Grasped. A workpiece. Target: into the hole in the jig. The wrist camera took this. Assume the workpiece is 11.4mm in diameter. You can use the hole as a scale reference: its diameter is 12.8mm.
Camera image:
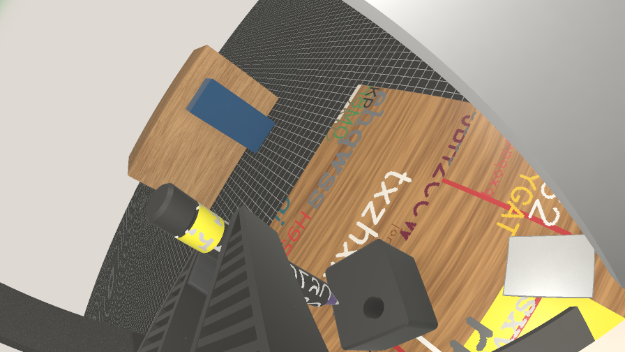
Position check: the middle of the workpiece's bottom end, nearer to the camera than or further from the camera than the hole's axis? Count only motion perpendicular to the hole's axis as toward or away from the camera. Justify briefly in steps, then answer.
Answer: Leading end at (337, 303), hole at (373, 307)
Gap along the axis ≈ 28.0 mm
Pushed straight in, it lands at (370, 309)
Its miss has a component of 2.7 px further from the camera
Scale that way ≈ 1.59 px/mm
Offset = 2.7 / 1.59 = 1.7 mm
Answer: further

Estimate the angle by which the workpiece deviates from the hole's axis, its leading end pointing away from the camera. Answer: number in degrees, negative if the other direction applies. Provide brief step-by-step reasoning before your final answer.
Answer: If it were straight, the workpiece would be seen about 39° from end-on
It's seen about 31° from end-on
Its rear end leans 39 - 31 = 8° nearer to the camera, so its leading end points further from the camera
Answer: 8

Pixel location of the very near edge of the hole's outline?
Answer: (383, 309)

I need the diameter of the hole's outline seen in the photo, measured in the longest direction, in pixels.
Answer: 24

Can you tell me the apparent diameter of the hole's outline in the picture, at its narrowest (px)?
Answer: 20

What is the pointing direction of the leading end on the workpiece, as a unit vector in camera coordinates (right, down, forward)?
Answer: [0.52, 0.54, 0.66]

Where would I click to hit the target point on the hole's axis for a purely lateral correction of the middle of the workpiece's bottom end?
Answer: (341, 300)
